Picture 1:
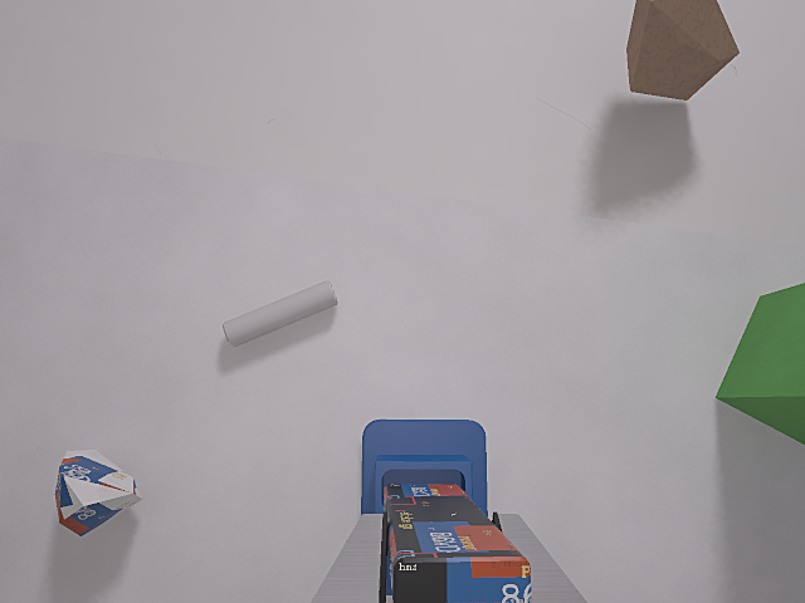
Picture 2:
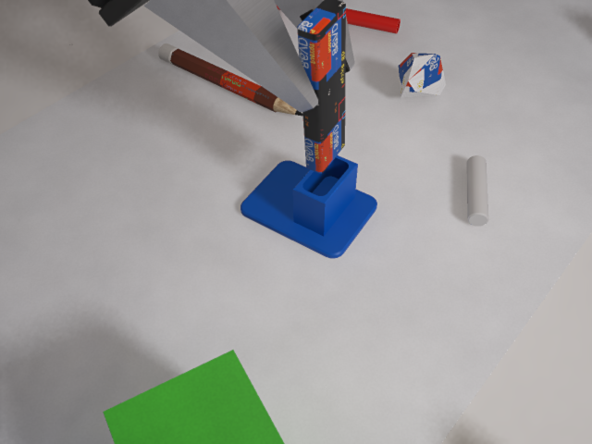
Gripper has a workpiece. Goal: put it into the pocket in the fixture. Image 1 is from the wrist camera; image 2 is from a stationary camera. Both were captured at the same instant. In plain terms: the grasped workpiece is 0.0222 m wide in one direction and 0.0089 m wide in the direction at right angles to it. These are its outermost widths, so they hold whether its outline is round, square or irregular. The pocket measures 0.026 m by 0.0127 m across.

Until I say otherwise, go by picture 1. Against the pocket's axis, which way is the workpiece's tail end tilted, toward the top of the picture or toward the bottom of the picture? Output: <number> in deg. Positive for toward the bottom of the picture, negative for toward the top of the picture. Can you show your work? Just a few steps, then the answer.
Tip at (422, 499)
50 mm back along its center line: (444, 547)
If it were straight, that would be at (430, 542)
The difference has a component of 5.4 px toward the bottom of the picture
At about 5.29 px/mm, that's 5.4 / 5.29 = 1.0 mm
Its tail end leans asin(1.0 / 50) = 1° that way, so its tip points toward the top of the picture
Answer: 1

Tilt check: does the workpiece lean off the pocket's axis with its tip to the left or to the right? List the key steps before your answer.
Tip at (422, 499)
50 mm back along its center line: (444, 547)
If it were straight, that would be at (430, 542)
The difference has a component of 13.7 px to the right
At about 4.98 px/mm, that's 13.7 / 4.98 = 2.8 mm
Its tail end leans asin(2.8 / 50) = 3° that way, so its tip points to the left
Answer: left
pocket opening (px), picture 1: (423, 490)
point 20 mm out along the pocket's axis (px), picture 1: (426, 501)
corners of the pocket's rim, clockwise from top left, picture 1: (381, 468), (465, 469), (465, 512), (381, 511)
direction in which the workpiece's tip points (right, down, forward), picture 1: [-0.06, 0.16, 0.99]
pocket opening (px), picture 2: (326, 175)
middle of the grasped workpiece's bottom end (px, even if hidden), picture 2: (325, 156)
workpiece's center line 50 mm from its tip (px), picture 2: (323, 66)
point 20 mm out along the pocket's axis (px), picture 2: (327, 143)
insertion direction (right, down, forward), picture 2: [0.01, 0.65, 0.76]
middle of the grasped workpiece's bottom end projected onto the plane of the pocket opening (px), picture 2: (325, 173)
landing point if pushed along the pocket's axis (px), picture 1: (420, 493)

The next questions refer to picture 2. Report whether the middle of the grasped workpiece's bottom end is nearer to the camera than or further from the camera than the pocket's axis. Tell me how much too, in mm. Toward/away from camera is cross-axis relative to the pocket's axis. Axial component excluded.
further, 1.2 mm

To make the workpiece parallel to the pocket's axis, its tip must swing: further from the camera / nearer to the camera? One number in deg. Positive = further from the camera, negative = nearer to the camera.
-2

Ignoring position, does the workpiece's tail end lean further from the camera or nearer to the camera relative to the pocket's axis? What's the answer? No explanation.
nearer
